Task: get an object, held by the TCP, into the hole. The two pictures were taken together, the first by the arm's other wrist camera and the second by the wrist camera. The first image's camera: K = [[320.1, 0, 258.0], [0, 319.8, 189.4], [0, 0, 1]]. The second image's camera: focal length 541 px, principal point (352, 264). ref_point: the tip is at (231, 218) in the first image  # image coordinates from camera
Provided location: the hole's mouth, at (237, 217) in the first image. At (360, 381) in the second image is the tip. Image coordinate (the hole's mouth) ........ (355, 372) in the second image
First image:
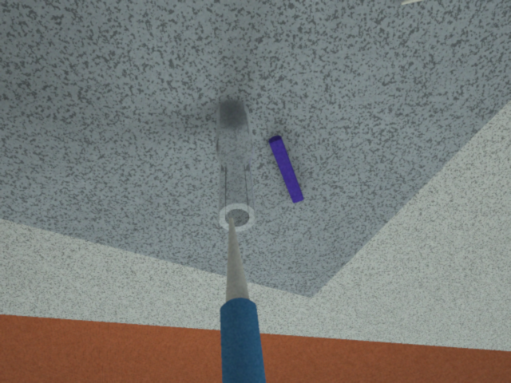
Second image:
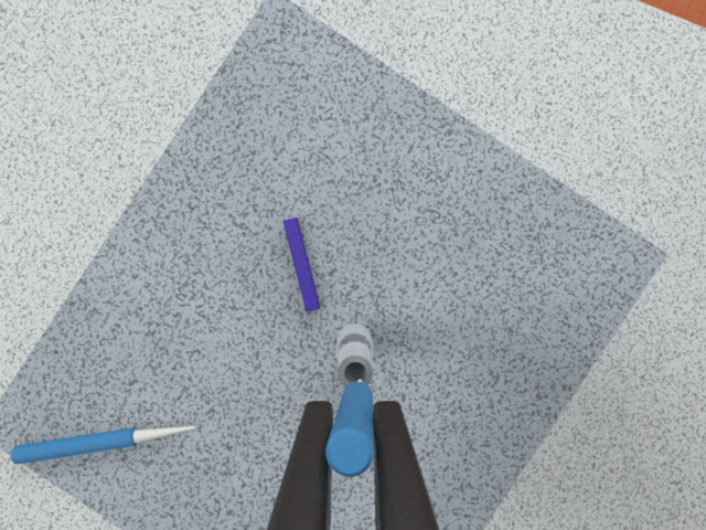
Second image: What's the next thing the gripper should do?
Tilt the object's tail end 4° down in the image, pivoting on its tip. Move the object 1.8 mm left and 2.6 mm up in the image. Then guide it straight in.
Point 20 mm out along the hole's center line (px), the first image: (239, 262)
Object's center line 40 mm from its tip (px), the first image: (240, 334)
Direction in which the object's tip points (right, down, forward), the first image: [-0.12, -0.66, 0.74]
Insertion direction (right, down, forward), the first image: [-0.08, -0.61, 0.79]
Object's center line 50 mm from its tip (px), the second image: (356, 406)
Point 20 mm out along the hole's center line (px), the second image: (355, 384)
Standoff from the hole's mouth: 2.8 mm
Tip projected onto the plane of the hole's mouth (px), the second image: (359, 379)
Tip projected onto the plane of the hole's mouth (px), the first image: (231, 213)
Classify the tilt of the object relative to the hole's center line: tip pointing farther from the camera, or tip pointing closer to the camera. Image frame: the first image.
Closer
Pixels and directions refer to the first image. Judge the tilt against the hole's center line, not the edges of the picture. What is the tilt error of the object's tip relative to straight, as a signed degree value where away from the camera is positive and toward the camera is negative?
-4°
